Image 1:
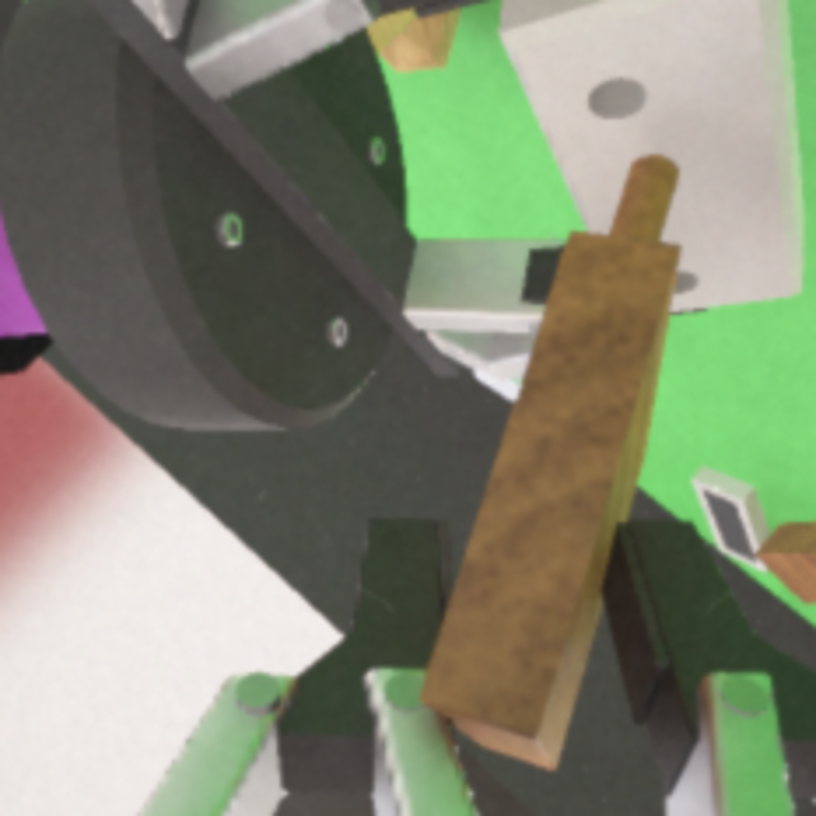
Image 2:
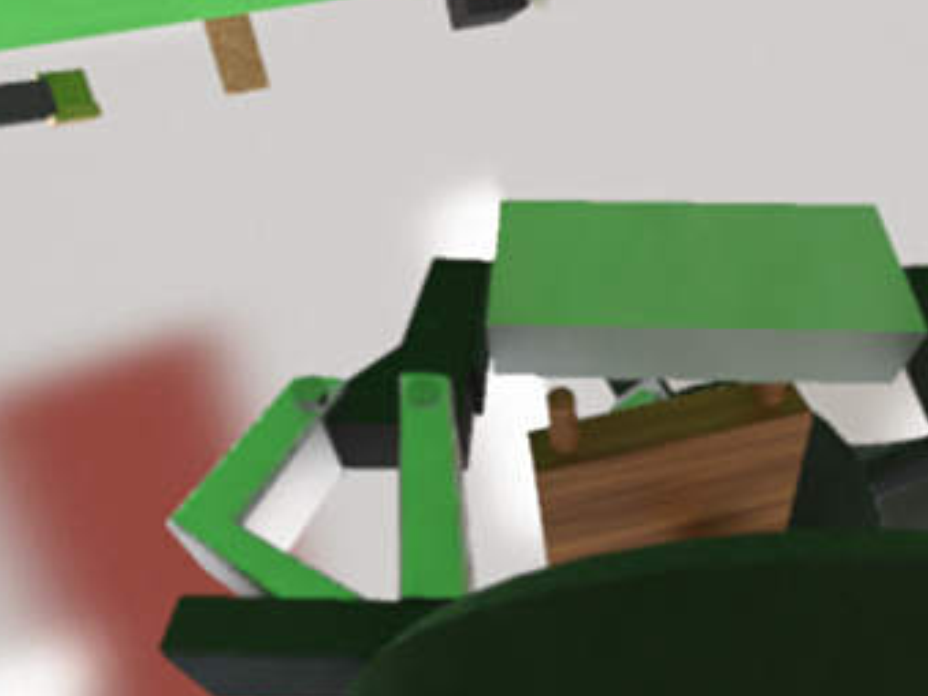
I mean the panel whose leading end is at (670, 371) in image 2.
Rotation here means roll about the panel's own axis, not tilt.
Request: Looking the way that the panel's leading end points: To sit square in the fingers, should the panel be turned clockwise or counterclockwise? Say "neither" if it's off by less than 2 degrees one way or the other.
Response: clockwise
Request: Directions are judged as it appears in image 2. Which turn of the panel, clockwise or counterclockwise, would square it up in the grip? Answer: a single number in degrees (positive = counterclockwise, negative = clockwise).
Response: 14
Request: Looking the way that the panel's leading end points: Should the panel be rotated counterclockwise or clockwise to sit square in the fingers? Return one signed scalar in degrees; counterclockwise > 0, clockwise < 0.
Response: -14
